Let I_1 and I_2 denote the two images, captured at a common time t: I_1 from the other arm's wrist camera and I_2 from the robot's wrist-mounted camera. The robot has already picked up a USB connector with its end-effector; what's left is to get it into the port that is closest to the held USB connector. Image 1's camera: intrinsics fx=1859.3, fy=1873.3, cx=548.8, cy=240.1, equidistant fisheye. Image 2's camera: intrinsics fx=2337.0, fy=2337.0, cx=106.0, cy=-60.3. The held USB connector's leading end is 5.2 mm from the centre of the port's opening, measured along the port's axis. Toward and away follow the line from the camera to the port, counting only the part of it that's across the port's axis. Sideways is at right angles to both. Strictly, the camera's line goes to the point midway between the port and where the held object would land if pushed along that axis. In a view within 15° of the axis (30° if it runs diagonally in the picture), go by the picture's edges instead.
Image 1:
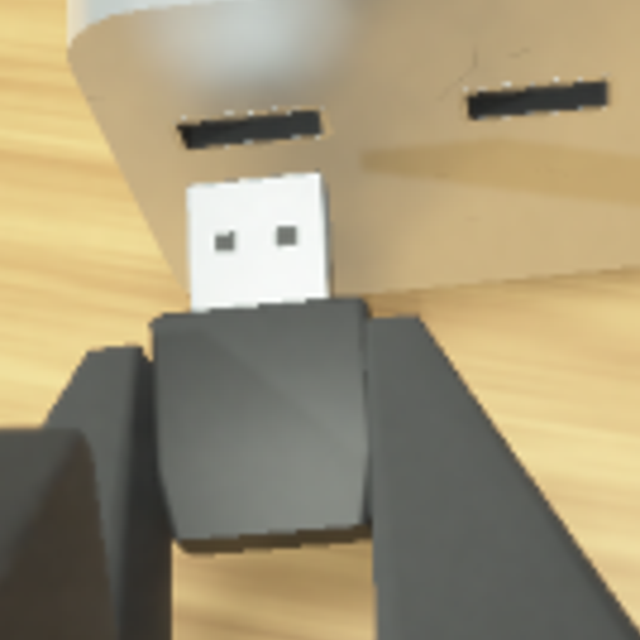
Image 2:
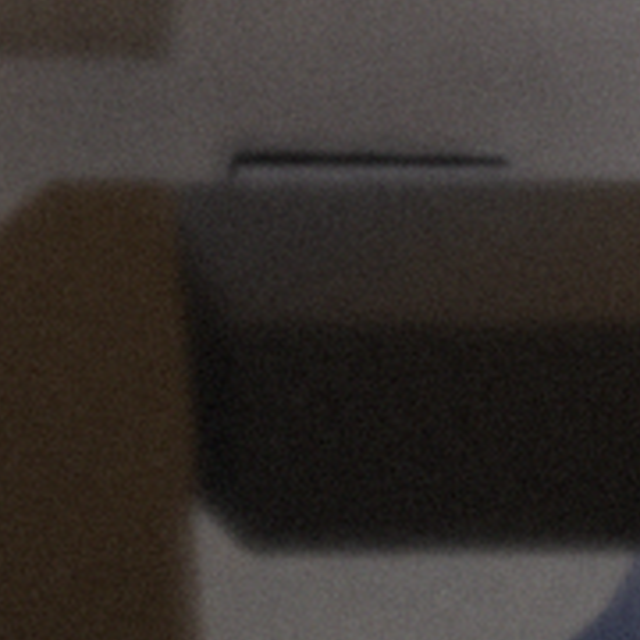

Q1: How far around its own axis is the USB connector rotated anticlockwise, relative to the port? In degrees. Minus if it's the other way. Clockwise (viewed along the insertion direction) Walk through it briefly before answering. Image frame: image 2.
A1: Across its tip, its midline runs from (234, 218) to (516, 217)
Matched to the port, that would run from (234, 215) to (516, 220)
So it's rolled about 1° anticlockwise
Answer: +1

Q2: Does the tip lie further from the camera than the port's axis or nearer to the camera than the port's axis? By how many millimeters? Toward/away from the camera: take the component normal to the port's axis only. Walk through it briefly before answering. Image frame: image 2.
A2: Image 2: tip at (375, 217), port at (369, 208)
Image 1: tip at (258, 187), port at (250, 129)
Let g be the gap along the axis, d the offset away from image 2's camera, and s the offset to the right in image 2
s ≈ 0.1 mm
In image 2 it looks 0.5 mm out along the axis: 0.28 g + 0.96 d = 0.5
In image 1 it looks 5.0 mm out along the axis: 0.89 g - 0.39 d + 0.25 s = 5.0
Solving: g = 5.2 mm, d = -1.0 mm
Answer: 1.0 mm nearer

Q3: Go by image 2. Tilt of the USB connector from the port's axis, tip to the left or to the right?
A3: left

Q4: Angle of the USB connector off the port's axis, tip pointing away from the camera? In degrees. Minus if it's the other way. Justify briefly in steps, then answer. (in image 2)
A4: If it were straight, the USB connector would be seen about 17° from end-on
It's seen about 14° from end-on
Its rear end leans 17 - 14 = 3° nearer to the camera, so its tip points further from the camera
Answer: +3
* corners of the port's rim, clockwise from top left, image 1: (175, 123), (317, 108), (324, 134), (186, 149)
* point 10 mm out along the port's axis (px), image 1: (254, 233)
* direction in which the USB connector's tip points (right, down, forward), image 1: [-0.09, -0.93, 0.34]
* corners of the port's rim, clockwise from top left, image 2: (230, 149), (512, 156), (506, 266), (227, 260)
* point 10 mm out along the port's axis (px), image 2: (396, 272)
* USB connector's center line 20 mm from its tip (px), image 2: (449, 338)
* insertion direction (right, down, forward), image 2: [0.00, -0.15, 0.99]
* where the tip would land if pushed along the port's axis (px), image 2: (362, 187)
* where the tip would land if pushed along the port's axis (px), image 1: (256, 133)
